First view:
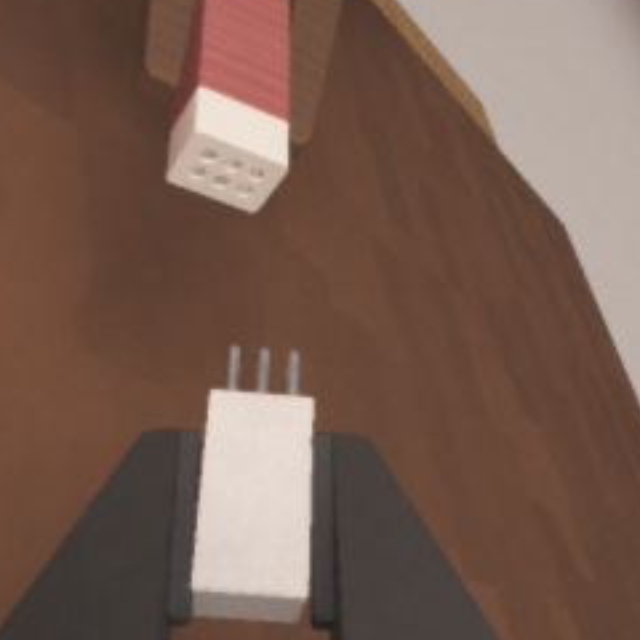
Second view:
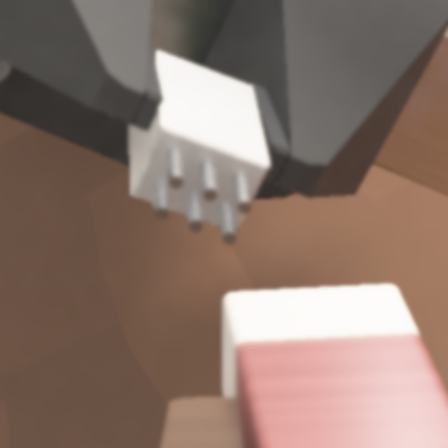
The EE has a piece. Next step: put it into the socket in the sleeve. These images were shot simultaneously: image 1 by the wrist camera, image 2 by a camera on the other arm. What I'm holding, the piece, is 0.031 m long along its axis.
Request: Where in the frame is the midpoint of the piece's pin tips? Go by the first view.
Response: (262, 360)
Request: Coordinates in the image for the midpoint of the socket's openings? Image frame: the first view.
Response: (226, 174)
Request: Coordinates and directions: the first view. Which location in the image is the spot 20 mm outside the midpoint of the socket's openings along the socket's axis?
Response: (220, 294)
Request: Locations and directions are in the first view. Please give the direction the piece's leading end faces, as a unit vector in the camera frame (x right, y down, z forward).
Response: [0.05, -0.84, 0.55]
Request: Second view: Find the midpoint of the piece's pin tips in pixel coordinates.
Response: (203, 210)
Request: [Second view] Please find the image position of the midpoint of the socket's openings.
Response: (309, 347)
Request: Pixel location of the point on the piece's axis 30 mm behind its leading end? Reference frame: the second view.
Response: (190, 101)
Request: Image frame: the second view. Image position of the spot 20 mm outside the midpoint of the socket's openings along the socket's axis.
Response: (275, 245)
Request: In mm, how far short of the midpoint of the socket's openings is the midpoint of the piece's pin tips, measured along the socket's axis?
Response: 27.9 mm
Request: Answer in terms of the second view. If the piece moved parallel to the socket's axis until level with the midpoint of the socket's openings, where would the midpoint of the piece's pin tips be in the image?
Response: (236, 345)
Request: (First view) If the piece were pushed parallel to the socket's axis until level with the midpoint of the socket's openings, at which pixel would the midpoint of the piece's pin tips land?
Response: (266, 186)
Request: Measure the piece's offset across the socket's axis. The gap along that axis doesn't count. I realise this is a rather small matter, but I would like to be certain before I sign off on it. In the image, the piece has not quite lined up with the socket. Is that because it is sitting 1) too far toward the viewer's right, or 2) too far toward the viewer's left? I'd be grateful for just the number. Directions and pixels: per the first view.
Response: 1
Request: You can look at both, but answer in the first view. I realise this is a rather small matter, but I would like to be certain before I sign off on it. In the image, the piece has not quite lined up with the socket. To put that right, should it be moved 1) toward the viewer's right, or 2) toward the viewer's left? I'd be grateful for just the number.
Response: 2
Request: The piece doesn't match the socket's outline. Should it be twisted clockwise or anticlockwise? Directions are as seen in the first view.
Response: clockwise
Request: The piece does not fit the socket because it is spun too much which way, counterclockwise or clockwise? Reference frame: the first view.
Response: counterclockwise
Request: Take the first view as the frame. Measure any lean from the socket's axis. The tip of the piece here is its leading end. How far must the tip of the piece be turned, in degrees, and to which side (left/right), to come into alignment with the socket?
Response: 2 degrees, left
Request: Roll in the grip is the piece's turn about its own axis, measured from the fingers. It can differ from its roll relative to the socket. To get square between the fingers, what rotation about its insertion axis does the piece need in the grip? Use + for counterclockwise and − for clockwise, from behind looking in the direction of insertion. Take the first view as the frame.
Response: 3°
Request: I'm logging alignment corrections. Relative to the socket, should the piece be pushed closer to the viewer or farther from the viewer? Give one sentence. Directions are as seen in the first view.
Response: It should be pushed closer to the viewer.
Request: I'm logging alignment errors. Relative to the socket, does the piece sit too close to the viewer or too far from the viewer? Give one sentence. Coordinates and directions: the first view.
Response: It sits too far from the viewer.
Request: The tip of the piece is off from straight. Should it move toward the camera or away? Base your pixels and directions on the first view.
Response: toward
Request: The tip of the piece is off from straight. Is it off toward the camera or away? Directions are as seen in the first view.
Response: away
